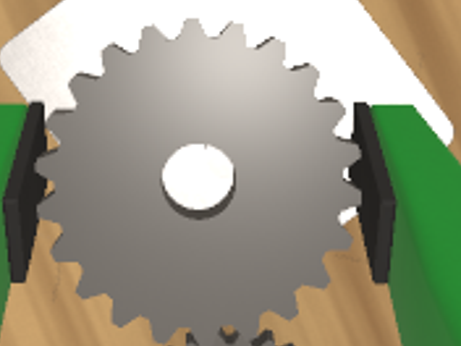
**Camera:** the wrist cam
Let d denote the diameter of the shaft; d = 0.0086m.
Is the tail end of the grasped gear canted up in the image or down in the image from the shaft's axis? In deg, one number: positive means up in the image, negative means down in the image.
2
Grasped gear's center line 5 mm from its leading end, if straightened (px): [197, 180]
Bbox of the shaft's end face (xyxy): [204, 130, 253, 179]
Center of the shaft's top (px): [228, 154]

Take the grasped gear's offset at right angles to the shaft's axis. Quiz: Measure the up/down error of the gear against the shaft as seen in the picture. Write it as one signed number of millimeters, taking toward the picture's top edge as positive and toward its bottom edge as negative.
+2 mm

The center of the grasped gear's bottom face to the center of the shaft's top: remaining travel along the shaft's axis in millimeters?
Unclear from nearly end-on: probably 19 to 37 mm. A look from the side would settle it.
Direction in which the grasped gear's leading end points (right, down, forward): [0.00, 0.04, 1.00]
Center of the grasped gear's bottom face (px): [197, 173]

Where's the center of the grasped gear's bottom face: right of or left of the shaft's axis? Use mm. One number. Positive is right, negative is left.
-5

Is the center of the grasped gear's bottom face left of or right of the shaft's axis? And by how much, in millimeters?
Left, 5 mm
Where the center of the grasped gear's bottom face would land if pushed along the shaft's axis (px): [197, 141]

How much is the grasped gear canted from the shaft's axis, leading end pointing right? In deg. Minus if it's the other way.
-1
